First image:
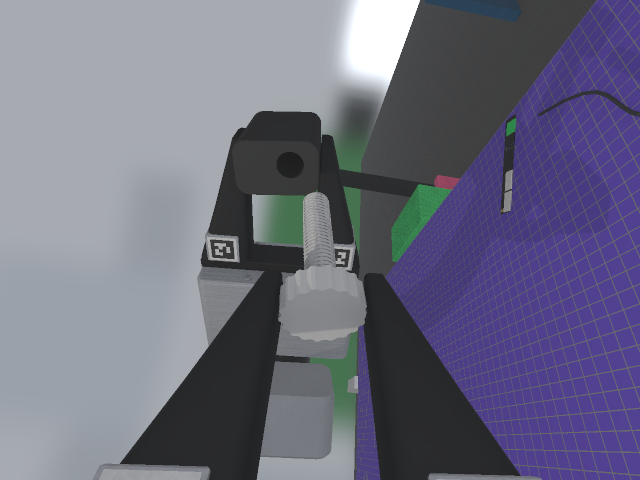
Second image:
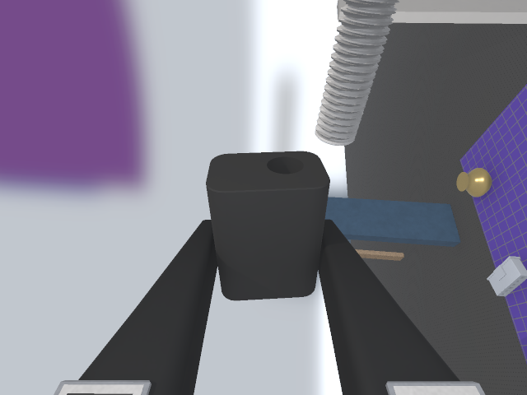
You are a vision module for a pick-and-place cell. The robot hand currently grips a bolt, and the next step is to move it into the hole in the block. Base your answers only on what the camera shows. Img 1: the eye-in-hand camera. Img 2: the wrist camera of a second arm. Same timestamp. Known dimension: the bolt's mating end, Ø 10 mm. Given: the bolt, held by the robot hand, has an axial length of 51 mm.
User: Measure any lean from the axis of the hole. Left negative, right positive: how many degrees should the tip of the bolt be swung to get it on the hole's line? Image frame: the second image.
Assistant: 6°

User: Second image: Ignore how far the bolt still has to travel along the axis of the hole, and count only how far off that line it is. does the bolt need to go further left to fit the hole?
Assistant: yes

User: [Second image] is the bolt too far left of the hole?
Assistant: no

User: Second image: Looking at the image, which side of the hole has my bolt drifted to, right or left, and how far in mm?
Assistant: Right, 12.2 mm

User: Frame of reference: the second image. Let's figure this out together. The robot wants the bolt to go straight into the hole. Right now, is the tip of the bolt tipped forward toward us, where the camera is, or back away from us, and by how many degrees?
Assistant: Back away from us, 8 degrees.

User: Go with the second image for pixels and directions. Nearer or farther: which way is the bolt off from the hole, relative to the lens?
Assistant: Nearer
